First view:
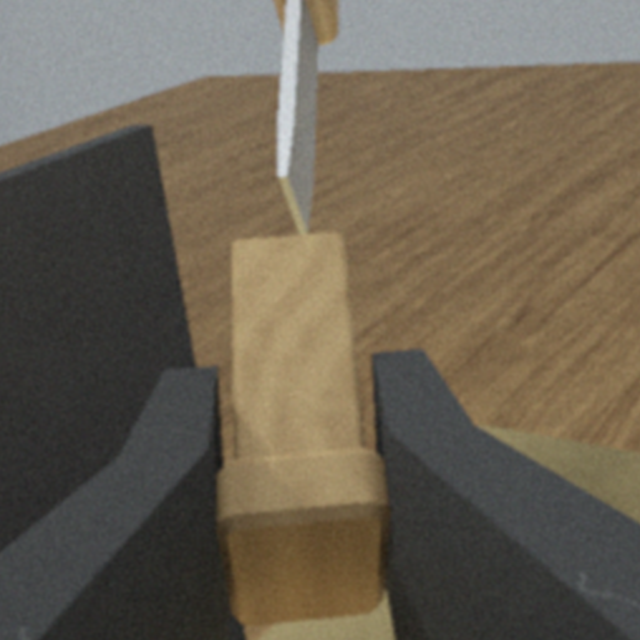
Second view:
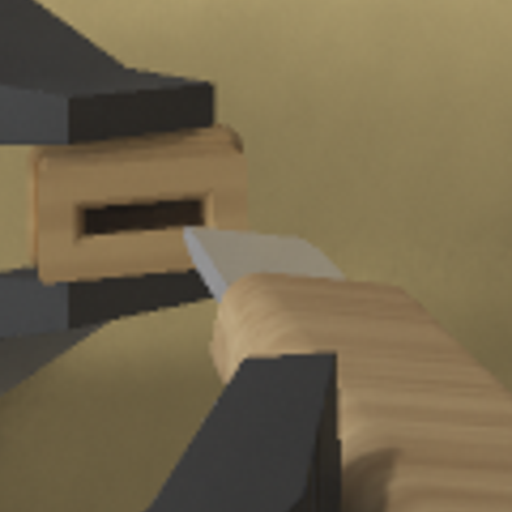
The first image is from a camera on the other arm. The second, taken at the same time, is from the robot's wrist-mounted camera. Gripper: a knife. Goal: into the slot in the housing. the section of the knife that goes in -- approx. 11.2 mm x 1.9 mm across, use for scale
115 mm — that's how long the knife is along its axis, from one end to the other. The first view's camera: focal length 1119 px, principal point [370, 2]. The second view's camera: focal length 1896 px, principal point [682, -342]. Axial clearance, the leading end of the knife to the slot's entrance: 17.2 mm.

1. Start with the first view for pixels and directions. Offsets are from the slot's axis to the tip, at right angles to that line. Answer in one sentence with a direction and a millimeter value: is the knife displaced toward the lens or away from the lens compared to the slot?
It is displaced 8.2 mm away from the lens.

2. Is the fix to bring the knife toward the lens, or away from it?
Toward the lens, 8.2 mm.

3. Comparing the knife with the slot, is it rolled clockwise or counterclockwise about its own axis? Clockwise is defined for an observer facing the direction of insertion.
Clockwise

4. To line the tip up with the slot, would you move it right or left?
Left

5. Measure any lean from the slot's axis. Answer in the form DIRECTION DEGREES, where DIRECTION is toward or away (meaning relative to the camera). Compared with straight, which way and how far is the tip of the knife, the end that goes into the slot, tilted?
toward 3

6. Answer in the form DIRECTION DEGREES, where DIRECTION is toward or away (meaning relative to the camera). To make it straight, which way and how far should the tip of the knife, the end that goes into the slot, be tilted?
away 3
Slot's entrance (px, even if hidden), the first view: [291, 293]
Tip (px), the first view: [293, 206]
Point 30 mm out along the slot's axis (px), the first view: [279, 81]
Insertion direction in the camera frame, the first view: [0.10, 0.68, -0.73]
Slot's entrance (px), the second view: [145, 217]
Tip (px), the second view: [243, 237]
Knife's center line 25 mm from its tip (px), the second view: [289, 297]
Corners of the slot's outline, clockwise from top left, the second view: [82, 208], [207, 197], [207, 226], [82, 237]
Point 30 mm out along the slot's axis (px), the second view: [160, 252]
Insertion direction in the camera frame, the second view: [-0.31, 0.17, 0.94]
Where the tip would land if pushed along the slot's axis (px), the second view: [228, 218]
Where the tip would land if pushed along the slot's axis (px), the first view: [301, 335]

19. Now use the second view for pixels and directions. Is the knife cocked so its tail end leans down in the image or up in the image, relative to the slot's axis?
Down

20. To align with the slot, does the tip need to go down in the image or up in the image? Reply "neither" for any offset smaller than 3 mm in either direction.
neither

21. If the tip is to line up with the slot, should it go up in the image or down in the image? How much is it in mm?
0.4 mm up
